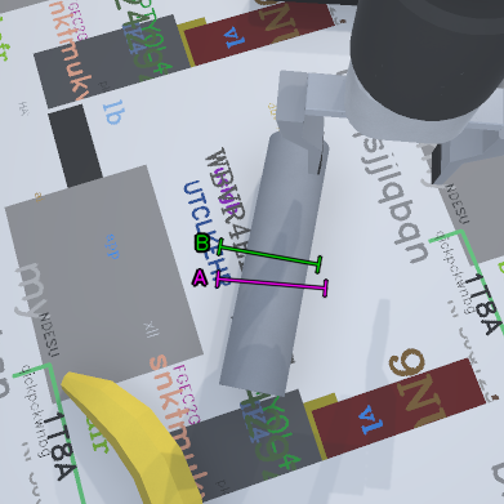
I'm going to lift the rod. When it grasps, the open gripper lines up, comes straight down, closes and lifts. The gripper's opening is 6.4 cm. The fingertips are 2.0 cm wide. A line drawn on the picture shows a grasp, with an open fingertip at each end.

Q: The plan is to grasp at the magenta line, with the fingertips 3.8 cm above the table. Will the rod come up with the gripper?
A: No.
